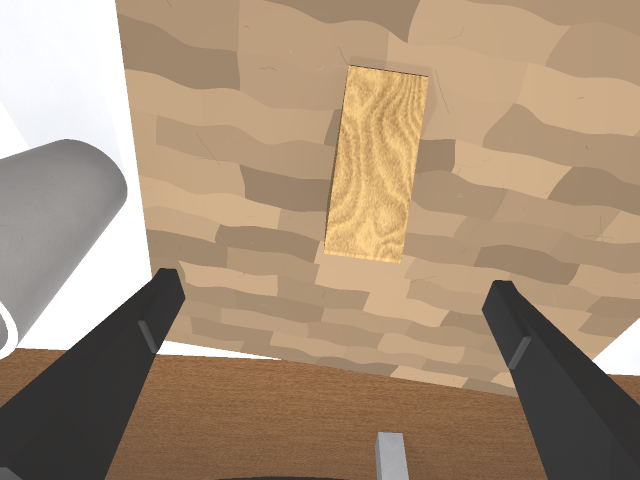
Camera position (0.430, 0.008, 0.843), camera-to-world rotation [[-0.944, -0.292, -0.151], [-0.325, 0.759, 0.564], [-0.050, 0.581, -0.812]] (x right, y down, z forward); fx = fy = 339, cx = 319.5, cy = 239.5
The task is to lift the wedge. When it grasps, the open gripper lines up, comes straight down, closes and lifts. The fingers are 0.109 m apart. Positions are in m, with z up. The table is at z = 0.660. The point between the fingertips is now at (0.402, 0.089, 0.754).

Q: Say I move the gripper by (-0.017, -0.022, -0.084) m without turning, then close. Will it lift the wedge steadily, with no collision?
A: Yes

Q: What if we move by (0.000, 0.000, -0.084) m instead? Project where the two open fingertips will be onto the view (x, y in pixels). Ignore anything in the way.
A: (238, 181) and (433, 186)

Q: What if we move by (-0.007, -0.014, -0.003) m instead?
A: (210, 255) and (526, 266)

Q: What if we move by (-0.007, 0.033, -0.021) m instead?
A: (206, 306) and (439, 315)

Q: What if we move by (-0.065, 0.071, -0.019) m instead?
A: (300, 380) and (501, 389)

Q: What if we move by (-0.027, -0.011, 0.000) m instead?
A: (259, 282) and (571, 293)

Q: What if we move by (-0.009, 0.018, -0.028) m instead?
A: (221, 272) and (458, 281)

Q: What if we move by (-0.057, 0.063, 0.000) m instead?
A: (285, 402) and (510, 414)

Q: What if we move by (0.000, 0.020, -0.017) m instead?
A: (192, 288) and (445, 298)
